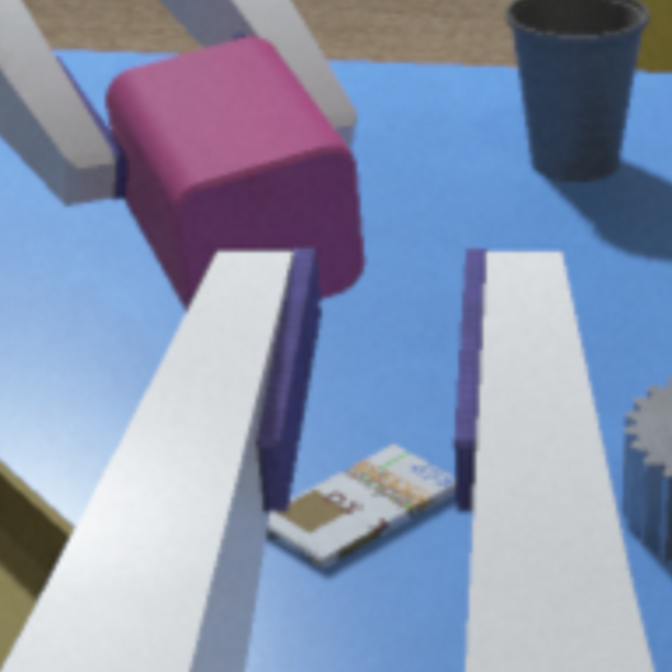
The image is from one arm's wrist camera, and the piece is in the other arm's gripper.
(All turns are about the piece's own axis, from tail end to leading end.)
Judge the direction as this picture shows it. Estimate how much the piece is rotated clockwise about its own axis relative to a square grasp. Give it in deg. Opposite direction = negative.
-10.5
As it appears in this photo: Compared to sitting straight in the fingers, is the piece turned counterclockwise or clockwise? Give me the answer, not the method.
counterclockwise
